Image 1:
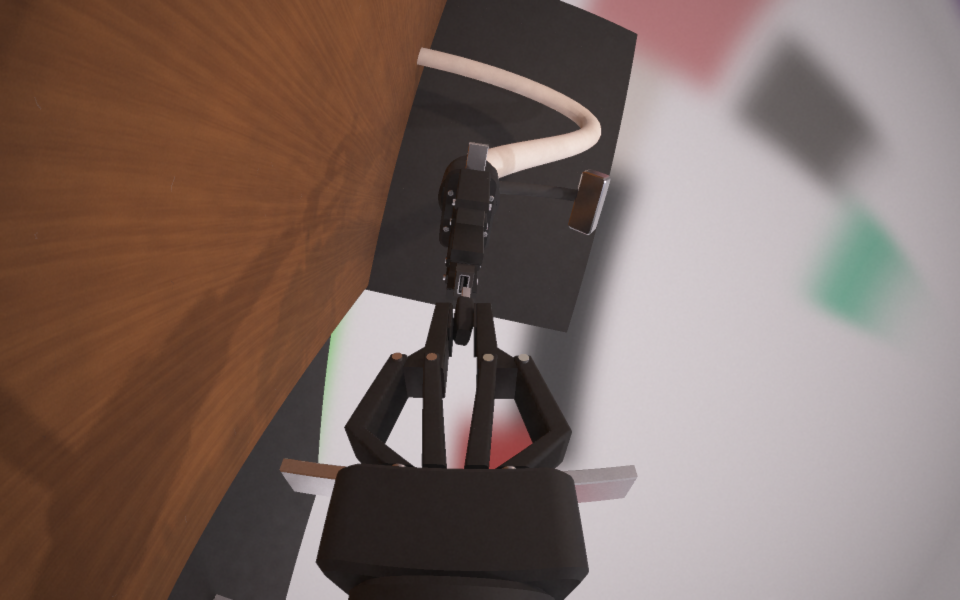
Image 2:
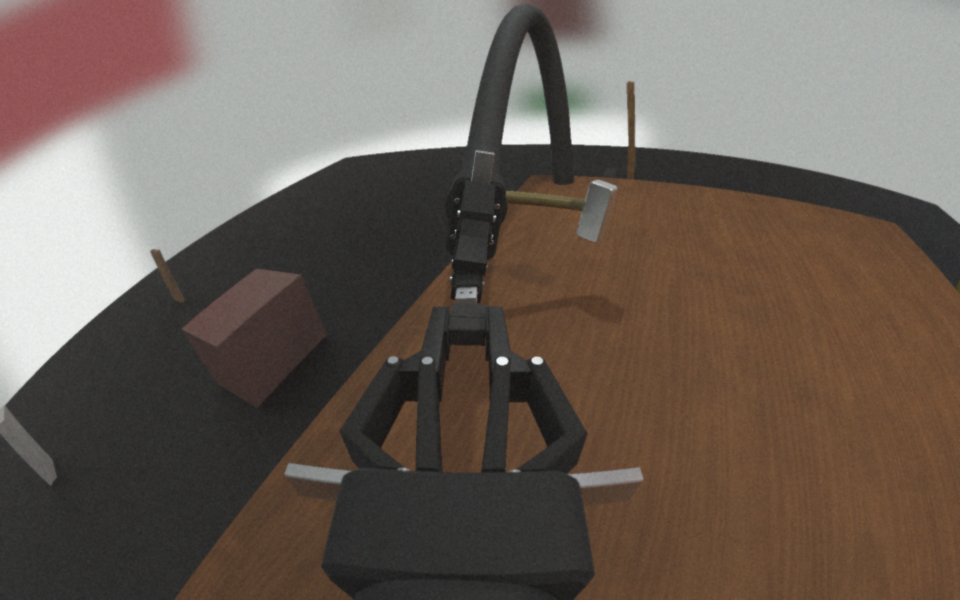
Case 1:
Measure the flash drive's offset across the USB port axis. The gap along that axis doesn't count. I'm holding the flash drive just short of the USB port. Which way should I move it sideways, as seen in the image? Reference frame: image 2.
Right.

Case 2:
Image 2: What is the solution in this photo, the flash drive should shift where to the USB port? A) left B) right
B

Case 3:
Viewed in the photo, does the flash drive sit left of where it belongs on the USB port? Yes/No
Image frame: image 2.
Yes

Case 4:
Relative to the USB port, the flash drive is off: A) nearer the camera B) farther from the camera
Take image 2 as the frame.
A

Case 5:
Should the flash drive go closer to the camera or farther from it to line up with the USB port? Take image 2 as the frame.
Farther

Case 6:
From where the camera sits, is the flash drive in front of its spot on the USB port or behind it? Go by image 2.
in front
